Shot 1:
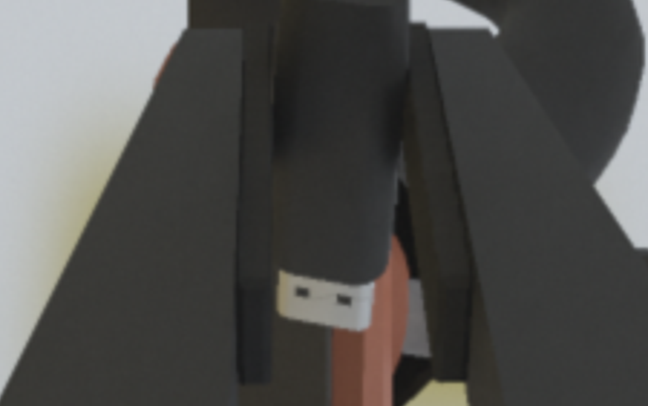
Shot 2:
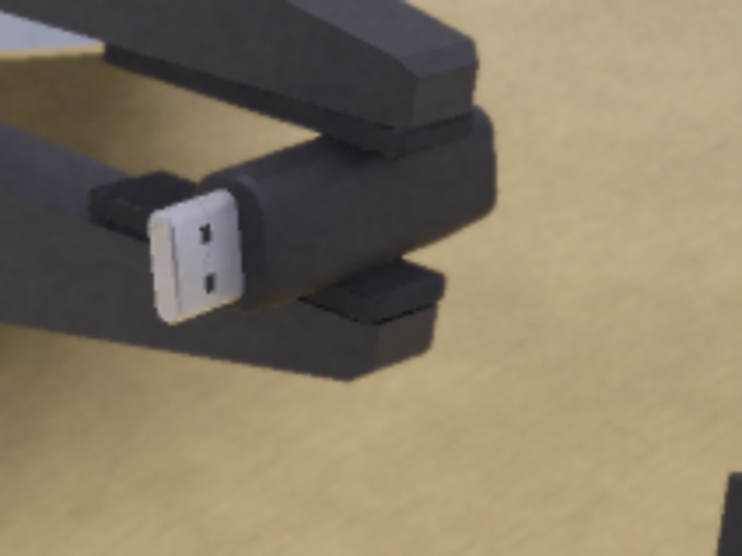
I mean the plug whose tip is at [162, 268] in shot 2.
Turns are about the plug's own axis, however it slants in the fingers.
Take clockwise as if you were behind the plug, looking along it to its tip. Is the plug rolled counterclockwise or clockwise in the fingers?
clockwise
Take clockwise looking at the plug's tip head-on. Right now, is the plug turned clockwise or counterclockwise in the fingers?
counterclockwise
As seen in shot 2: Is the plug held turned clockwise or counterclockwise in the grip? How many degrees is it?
12° counterclockwise
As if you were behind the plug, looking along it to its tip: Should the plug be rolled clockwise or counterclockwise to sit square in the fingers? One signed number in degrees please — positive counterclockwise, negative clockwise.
12
